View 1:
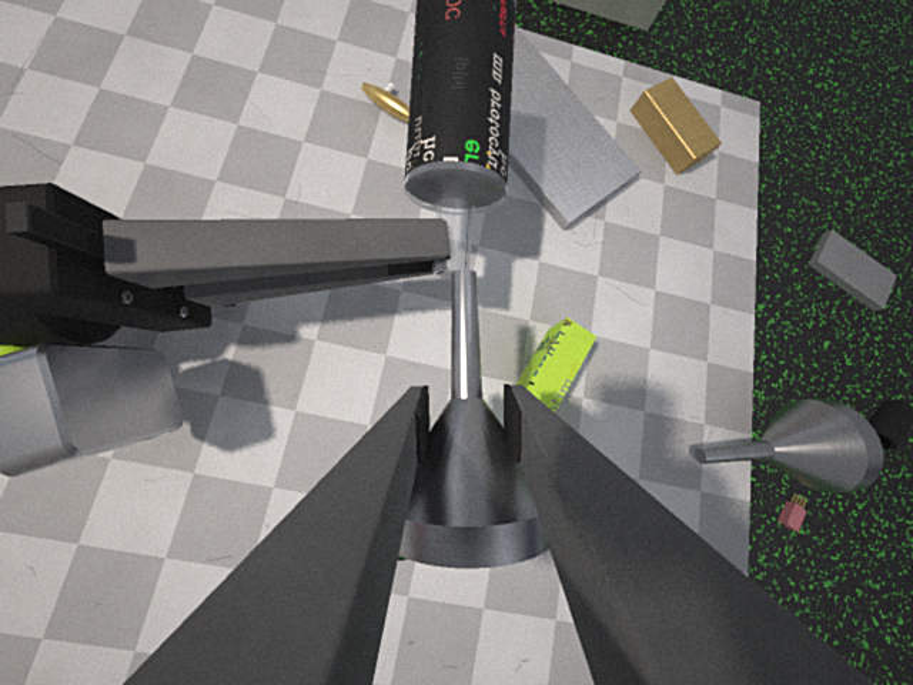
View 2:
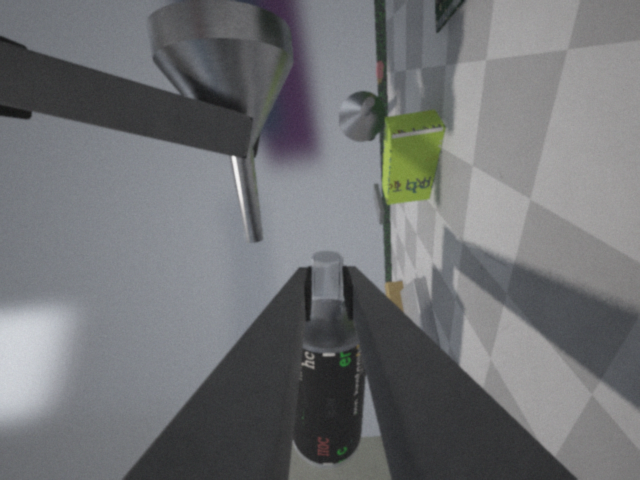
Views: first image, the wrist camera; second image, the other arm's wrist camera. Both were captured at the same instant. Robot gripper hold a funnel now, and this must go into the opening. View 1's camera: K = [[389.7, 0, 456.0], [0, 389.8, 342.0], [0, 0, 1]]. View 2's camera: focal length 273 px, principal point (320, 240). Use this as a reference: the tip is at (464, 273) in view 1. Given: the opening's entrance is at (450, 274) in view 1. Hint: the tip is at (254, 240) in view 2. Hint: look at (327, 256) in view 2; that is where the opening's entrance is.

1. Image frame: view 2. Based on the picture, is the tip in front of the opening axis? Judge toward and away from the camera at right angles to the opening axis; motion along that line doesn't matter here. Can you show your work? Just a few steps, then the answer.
View 2: tip at (254, 240), opening at (327, 256)
View 1: tip at (464, 273), opening at (450, 274)
Let g be the gap along the axis, d the offset away from view 2's camera, and s the offset to the right in view 2
s ≈ -34.9 mm
In view 2 it looks 7.8 mm out along the axis: 0.91 g + 0.41 d + 0.06 s = 7.8
In view 1 it looks 4.6 mm across the axis (right is positive): 1.0 d + 0.06 s = 4.6
Solving: g = 7.9 mm, d = 6.7 mm
So: No

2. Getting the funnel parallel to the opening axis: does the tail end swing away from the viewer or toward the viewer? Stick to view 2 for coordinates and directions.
Toward

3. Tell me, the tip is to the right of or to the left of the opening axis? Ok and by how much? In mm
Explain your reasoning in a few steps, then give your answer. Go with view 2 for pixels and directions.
Tip at (254, 240), opening at (327, 256)
Gap along the axis ≈ 7.9 mm
Pushed straight in, it lands at (256, 254)
Its miss has a component of 71.0 px to the left
Scale that way ≈ 2.04 px/mm
Offset = 71.0 / 2.04 = 34.8 mm
So: 34.8 mm left

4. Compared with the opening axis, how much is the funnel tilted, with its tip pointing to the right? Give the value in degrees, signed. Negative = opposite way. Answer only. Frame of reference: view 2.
3
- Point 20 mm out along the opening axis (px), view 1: (448, 319)
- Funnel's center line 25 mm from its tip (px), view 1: (465, 345)
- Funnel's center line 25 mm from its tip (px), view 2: (246, 188)
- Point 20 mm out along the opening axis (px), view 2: (327, 217)
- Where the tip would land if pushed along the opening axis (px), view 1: (465, 251)

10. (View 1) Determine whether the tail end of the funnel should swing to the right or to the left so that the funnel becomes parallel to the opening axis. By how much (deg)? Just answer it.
4° left

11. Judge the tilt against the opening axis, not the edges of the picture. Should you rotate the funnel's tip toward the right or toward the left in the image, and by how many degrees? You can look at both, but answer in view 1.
Toward the right, 4°
